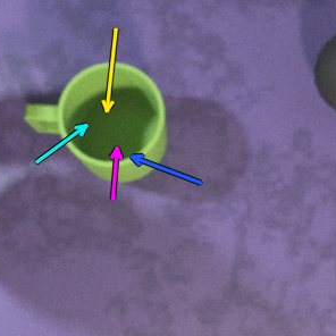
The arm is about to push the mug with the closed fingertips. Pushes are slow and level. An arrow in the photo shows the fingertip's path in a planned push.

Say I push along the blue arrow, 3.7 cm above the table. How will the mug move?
It slides, and turns clockwise by about 25° (seen from above).
